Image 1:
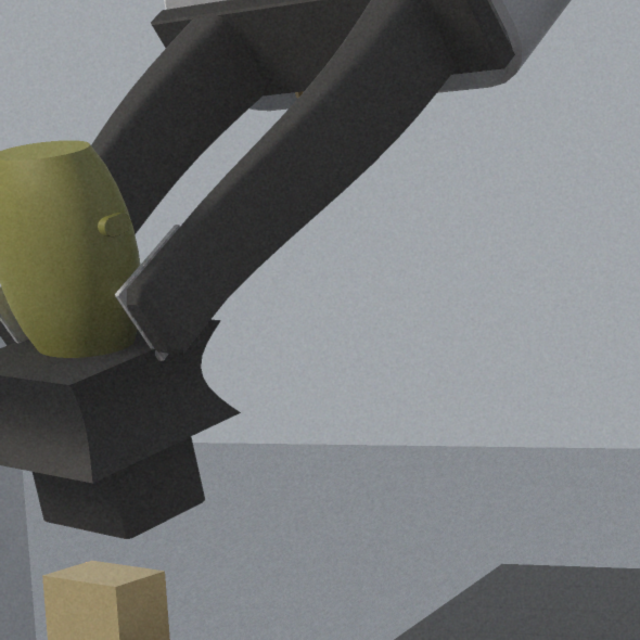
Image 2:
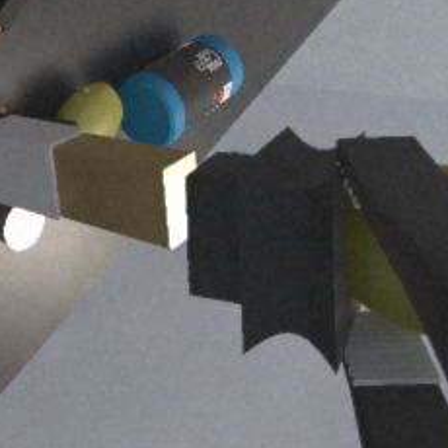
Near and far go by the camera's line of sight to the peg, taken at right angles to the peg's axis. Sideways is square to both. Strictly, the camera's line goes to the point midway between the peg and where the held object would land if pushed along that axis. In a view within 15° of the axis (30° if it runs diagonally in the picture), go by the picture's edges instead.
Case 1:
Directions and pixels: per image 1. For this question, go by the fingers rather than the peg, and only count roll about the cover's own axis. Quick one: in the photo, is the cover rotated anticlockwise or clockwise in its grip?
It's rotated clockwise in its grip.
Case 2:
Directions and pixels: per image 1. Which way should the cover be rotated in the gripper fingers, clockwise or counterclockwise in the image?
Counterclockwise
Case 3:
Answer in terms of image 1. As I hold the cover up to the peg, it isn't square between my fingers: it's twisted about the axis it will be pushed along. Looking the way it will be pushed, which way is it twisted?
Clockwise
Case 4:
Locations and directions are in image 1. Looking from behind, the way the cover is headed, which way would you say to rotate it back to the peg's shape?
Counterclockwise.
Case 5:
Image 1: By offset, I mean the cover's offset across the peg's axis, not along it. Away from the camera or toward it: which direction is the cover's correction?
Toward the camera.
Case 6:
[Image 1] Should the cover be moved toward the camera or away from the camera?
toward the camera
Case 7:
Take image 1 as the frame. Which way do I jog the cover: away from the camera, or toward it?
toward
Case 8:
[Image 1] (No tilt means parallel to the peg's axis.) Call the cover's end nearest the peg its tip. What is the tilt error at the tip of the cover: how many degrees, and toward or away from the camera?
7° away from the camera
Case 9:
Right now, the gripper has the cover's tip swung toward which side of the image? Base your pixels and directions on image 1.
Right
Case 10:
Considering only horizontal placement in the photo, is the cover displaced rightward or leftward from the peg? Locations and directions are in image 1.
It's displaced rightward.
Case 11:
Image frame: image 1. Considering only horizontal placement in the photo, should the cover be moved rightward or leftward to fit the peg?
It should be moved leftward.
